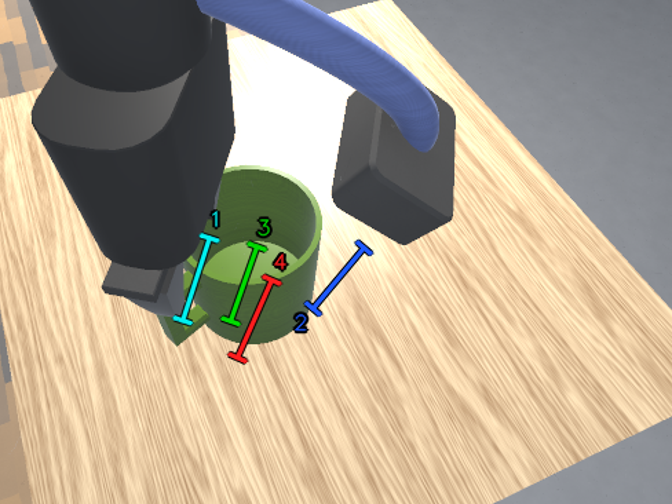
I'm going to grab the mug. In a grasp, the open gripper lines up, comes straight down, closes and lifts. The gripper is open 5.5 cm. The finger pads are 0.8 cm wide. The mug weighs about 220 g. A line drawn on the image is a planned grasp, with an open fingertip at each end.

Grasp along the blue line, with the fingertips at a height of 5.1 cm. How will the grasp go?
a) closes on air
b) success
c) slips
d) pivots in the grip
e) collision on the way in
a
